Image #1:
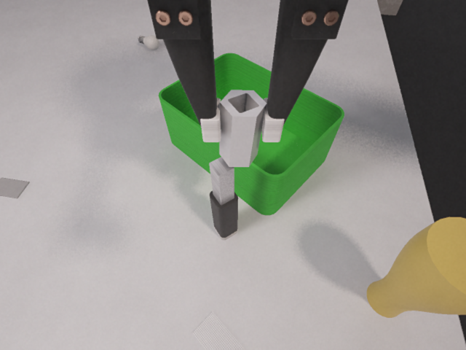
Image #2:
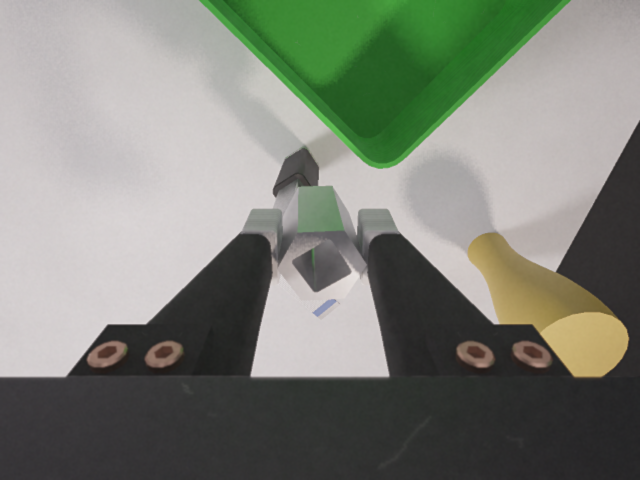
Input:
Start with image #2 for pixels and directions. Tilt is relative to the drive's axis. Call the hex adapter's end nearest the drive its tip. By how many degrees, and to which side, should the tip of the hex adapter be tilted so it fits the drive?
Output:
3° to the right
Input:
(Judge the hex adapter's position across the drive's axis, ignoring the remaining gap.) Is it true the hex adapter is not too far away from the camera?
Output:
Yes
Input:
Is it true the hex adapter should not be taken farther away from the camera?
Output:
No
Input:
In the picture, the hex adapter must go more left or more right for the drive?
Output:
More left
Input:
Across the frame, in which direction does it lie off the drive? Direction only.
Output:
right
